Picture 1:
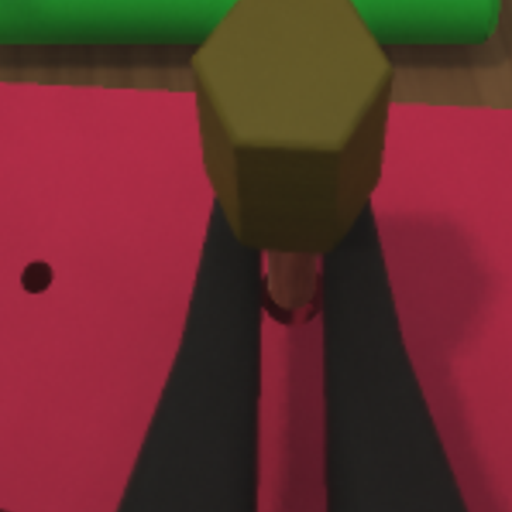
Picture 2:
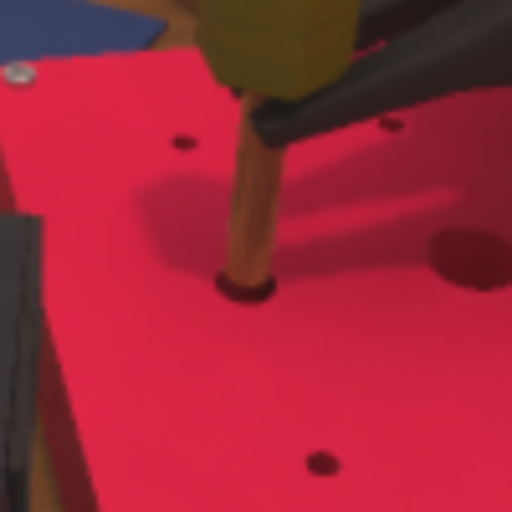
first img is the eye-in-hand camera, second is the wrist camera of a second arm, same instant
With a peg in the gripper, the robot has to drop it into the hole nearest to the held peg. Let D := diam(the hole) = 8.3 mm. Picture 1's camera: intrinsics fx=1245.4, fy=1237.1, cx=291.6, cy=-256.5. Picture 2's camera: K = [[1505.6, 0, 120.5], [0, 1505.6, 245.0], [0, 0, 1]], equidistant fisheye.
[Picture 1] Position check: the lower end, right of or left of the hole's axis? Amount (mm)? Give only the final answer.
left, 0.1 mm

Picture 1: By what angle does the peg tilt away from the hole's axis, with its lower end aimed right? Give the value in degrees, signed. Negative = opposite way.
0

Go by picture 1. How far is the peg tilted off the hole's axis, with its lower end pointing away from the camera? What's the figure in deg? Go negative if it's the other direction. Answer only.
0
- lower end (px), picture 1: [292, 284]
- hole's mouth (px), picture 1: [292, 292]
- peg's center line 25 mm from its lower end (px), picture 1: [292, 204]
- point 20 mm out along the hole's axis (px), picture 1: [292, 231]
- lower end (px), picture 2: [246, 271]
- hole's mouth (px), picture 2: [245, 284]
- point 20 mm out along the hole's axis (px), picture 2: [260, 160]
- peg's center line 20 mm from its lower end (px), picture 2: [261, 145]
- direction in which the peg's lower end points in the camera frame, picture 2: [-0.04, 0.78, 0.62]
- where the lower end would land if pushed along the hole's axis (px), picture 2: [245, 284]
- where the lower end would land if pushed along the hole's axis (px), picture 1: [292, 291]
